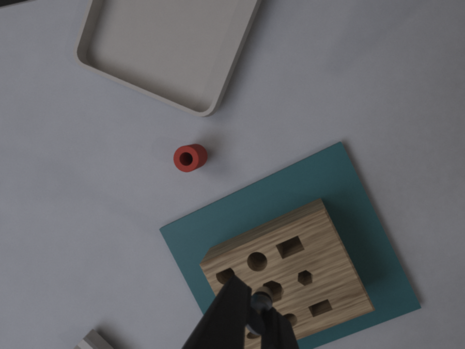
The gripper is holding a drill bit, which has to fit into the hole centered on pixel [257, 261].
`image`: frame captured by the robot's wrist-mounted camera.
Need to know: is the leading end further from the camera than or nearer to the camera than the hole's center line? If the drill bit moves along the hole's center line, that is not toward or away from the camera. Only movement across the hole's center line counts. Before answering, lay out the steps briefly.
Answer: Leading end at [264, 296], hole at [257, 261]
Gap along the axis ≈ 19.6 mm
Pushed straight in, it lands at [266, 280]
Its miss has a component of 16.1 px further from the camera
Scale that way ≈ 1.74 px/mm
Offset = 16.1 / 1.74 = 9.3 mm
Answer: further

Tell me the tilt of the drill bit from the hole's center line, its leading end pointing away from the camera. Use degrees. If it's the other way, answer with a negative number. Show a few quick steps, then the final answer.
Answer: If it were straight, the drill bit would be seen about 26° from end-on
It's seen about 5° from end-on
Its tail end leans 26 - 5 = 21° nearer to the camera, so its leading end points further from the camera
Answer: 21

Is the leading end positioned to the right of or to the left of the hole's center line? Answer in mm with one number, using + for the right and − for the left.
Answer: 6.6
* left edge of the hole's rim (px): [247, 259]
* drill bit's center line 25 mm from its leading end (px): [262, 300]
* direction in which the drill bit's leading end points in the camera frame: [0.12, 0.24, 0.96]
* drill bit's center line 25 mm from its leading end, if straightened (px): [260, 322]
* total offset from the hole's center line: 11.3 mm
